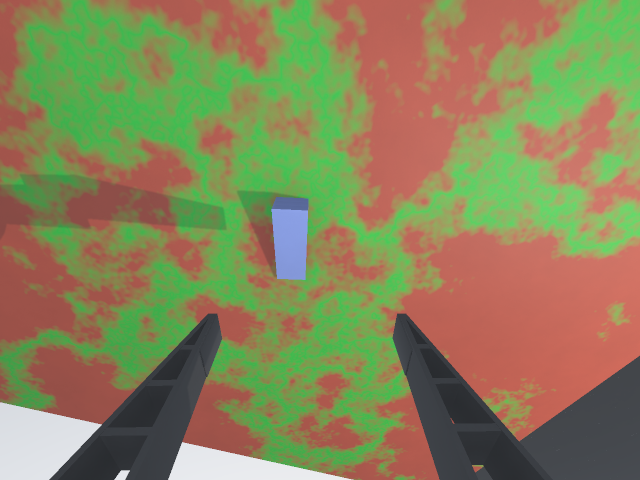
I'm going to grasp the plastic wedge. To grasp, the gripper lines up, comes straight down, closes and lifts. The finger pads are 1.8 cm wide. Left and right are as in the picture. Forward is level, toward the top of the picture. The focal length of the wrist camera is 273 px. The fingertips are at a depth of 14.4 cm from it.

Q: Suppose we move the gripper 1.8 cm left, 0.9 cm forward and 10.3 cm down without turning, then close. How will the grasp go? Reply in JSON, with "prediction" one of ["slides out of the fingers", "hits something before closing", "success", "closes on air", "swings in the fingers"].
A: {"prediction": "success"}

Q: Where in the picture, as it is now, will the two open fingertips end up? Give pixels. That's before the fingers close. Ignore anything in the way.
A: (233, 229) and (342, 229)

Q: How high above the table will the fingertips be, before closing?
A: 0.5 cm

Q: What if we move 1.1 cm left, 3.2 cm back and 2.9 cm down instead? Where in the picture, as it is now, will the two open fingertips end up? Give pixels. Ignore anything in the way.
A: (223, 330) and (360, 330)

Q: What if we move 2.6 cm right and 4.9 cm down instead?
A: (280, 273) and (413, 274)

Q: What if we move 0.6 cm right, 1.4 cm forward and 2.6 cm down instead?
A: (239, 275) and (395, 276)

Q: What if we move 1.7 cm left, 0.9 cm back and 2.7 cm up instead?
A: (166, 386) and (370, 384)
